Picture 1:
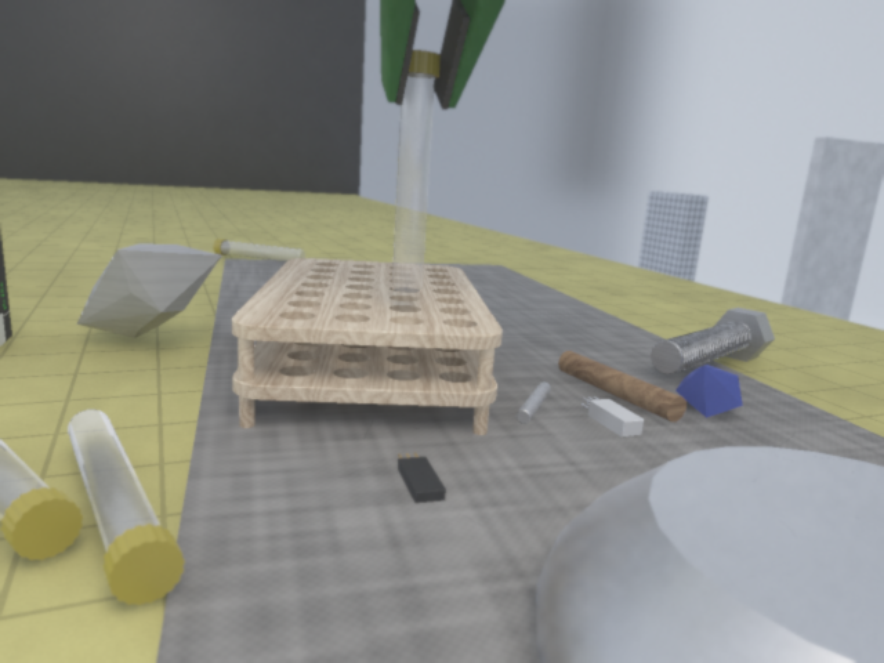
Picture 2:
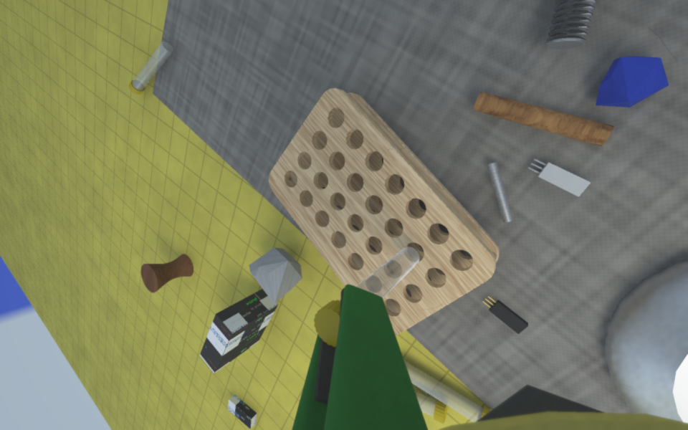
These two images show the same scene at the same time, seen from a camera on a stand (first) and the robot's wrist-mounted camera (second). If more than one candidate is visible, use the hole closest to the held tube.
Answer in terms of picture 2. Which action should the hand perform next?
It's lined up and straight, so slide it straight in.
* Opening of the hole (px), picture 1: (405,308)
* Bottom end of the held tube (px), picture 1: (406,290)
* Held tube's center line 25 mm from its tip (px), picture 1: (410,221)
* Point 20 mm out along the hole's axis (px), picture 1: (408,255)
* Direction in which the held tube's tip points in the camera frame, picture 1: [-0.07, 0.97, 0.25]
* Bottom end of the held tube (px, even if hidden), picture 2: (410,255)
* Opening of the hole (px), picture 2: (414,252)
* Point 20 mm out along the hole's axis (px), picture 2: (401,263)
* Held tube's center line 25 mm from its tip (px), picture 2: (393,271)
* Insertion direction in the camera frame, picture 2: [0.52, -0.19, 0.83]
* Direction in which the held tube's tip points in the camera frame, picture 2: [0.52, -0.19, 0.83]
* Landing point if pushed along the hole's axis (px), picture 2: (414,252)
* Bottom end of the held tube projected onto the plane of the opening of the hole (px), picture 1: (405,308)
